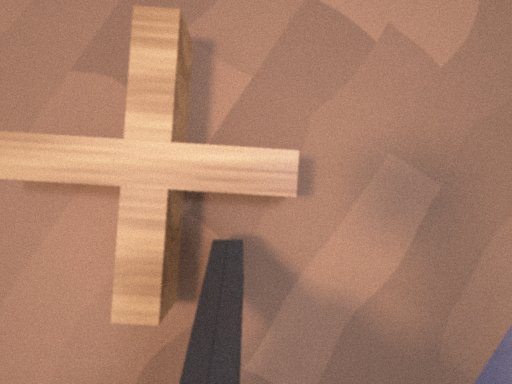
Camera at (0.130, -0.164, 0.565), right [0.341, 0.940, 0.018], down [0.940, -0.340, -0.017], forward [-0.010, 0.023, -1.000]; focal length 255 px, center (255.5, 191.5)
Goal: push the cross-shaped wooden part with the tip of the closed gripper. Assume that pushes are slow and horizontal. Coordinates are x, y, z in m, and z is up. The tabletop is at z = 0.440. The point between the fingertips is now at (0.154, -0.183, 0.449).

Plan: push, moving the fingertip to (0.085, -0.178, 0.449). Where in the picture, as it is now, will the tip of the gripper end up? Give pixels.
(188, 111)

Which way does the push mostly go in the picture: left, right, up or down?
up

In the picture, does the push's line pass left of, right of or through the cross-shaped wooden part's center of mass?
Right of it

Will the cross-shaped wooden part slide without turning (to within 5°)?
No.
